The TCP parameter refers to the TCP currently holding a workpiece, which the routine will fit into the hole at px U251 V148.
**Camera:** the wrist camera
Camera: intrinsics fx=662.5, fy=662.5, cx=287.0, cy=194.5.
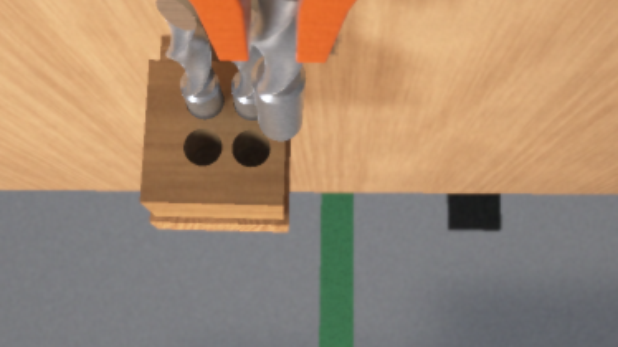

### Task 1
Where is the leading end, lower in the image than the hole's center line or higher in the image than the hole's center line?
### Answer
Lower
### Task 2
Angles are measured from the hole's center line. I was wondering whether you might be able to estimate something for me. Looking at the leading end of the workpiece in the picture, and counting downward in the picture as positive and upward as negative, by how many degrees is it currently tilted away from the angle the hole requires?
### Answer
-2°
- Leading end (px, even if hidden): (280, 120)
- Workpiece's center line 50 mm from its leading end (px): (277, 61)
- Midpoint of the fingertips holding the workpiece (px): (274, 14)
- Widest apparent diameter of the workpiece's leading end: 35 px
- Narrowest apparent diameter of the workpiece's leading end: 34 px
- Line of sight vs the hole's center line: 15°
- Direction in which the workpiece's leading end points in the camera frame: [0.00, 0.15, 0.99]
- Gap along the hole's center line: 38.1 mm
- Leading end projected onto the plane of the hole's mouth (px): (280, 153)
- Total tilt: 3°
